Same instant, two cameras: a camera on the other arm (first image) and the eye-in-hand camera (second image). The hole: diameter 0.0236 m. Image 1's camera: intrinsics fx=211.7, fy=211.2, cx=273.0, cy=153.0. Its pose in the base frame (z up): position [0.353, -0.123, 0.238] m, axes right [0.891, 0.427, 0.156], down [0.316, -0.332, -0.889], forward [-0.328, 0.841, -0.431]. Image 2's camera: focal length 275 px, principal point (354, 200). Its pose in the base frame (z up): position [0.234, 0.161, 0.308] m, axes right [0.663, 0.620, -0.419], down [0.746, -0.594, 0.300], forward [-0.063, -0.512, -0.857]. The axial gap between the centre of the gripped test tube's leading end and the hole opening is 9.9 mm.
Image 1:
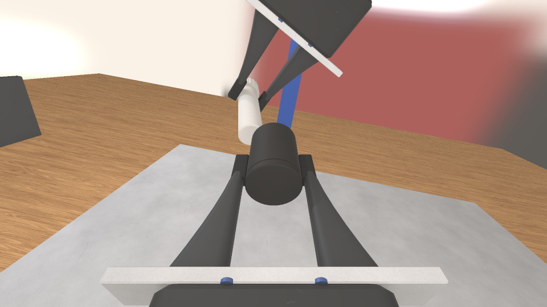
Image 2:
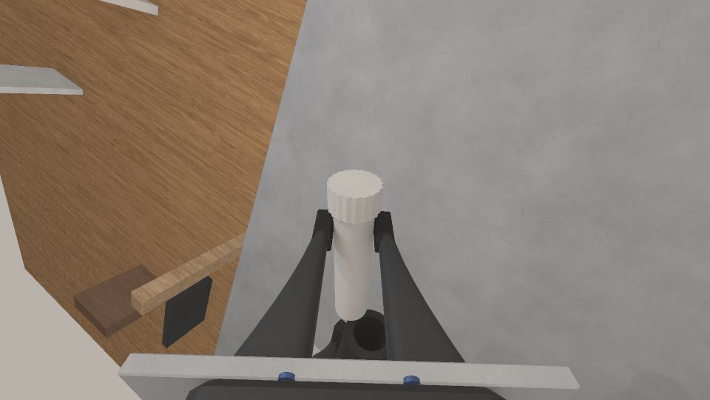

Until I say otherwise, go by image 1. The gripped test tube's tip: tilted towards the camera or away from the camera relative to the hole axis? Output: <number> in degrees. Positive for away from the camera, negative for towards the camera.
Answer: 3
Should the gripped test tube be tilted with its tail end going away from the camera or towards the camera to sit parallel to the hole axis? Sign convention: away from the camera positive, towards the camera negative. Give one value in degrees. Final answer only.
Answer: 3
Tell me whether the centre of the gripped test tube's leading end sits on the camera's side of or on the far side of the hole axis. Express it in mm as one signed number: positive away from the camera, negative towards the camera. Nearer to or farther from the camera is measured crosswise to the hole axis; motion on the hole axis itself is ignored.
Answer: 2.0
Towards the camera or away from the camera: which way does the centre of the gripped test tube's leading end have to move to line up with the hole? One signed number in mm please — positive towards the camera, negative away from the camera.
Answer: 2.0
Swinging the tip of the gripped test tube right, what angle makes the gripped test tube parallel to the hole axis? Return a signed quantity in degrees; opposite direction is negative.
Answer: -8
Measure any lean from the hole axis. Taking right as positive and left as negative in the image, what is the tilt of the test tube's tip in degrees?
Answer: 8°
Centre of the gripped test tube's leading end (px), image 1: (251, 135)
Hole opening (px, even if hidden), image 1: (273, 142)
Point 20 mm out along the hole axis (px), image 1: (273, 129)
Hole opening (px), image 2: (370, 333)
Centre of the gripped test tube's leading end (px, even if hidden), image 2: (351, 306)
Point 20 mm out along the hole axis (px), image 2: (377, 316)
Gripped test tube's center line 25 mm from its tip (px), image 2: (351, 282)
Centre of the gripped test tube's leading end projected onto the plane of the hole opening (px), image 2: (348, 315)
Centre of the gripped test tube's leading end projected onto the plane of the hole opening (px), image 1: (250, 142)
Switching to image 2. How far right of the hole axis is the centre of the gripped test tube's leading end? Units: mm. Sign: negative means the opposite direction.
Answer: -17.7
